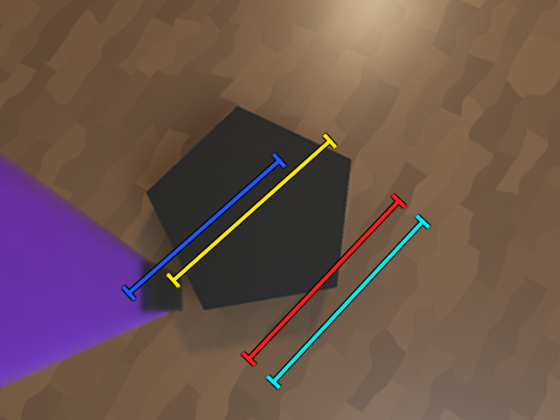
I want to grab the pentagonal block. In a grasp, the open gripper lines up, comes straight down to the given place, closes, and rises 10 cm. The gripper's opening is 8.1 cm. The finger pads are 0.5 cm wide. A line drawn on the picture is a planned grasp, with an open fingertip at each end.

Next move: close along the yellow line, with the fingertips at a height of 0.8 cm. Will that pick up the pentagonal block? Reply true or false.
true
